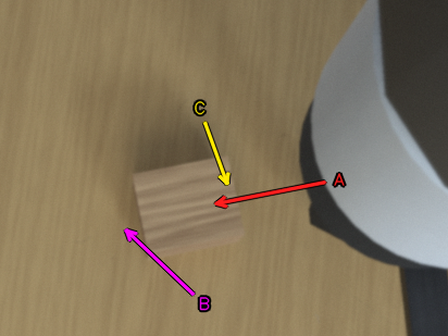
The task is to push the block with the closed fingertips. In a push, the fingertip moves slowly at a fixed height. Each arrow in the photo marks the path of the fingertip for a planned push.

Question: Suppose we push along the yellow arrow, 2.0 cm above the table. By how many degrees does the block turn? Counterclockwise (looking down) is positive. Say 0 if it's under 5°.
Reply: -24

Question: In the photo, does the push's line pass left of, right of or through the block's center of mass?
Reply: Right of it

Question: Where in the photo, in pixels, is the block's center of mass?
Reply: [186, 209]

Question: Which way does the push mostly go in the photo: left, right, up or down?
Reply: down

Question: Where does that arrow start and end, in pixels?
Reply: From [205, 122] to [227, 183]
